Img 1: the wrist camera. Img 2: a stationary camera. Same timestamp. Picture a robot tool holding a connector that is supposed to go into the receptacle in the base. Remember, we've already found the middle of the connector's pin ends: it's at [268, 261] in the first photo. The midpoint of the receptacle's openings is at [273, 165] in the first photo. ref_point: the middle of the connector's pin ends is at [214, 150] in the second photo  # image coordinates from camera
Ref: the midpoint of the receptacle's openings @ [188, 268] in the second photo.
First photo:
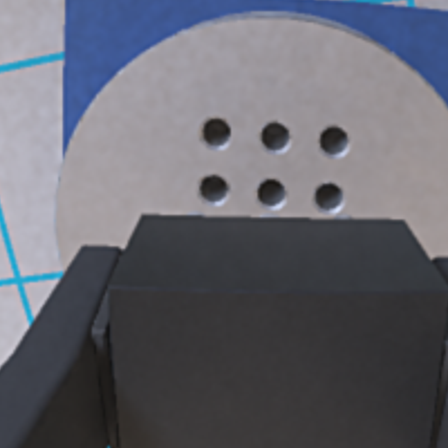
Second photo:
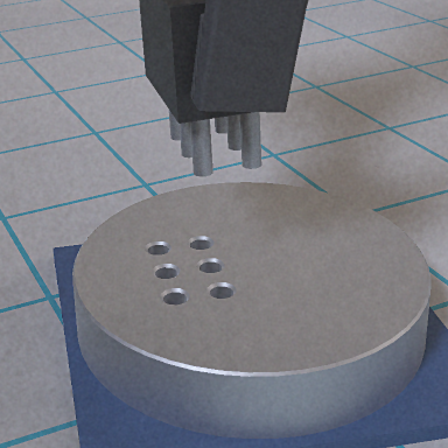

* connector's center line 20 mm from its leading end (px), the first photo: [272, 310]
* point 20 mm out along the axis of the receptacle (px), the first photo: [271, 194]
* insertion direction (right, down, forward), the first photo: [-0.01, -0.24, 0.97]
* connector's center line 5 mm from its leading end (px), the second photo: [213, 131]
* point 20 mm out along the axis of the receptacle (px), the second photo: [186, 201]
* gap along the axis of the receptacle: 33.3 mm
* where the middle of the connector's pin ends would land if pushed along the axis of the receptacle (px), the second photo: [215, 264]
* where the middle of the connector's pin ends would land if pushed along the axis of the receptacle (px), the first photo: [272, 200]
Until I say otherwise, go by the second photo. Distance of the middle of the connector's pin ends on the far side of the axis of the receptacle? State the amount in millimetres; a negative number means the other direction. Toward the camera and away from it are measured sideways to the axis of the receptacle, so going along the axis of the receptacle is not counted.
1.9
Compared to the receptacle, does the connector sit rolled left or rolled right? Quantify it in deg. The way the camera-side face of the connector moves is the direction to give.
2° right
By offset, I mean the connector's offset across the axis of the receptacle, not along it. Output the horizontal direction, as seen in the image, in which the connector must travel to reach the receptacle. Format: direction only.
left
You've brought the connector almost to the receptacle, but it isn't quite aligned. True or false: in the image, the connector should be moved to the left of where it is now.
True
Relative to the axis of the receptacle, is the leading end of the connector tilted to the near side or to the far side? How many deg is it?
2° to the near side
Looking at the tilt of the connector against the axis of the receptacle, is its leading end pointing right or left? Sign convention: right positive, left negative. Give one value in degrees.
2
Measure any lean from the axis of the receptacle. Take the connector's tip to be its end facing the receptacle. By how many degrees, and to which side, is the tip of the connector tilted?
2° to the right
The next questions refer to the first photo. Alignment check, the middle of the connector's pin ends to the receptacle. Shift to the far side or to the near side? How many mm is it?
7.5 mm to the near side
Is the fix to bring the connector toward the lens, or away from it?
Toward the lens, 7.5 mm.
